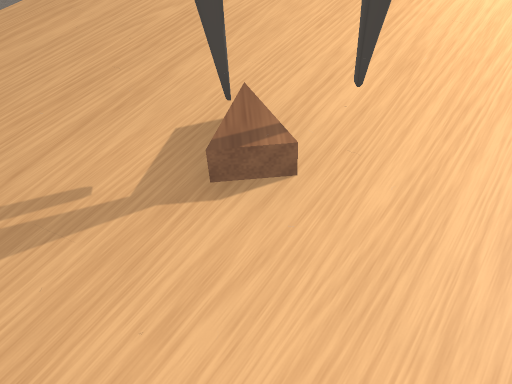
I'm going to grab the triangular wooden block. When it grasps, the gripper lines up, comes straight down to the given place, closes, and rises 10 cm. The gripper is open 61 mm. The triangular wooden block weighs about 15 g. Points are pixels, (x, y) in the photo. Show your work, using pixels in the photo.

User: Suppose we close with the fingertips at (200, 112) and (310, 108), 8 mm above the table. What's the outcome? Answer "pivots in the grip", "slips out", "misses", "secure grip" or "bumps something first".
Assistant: Way in: clear.
The fingers overlap it by 13 mm from their tips.
Width at the pads: 8 mm
Once gripped, the pads press on it about 20° from head-on.
Weight: about 15 g
Center of mass: (250, 139), 28 mm horizontally from the middle of where it's gripped
The pads can hold that.
Answer: secure grip
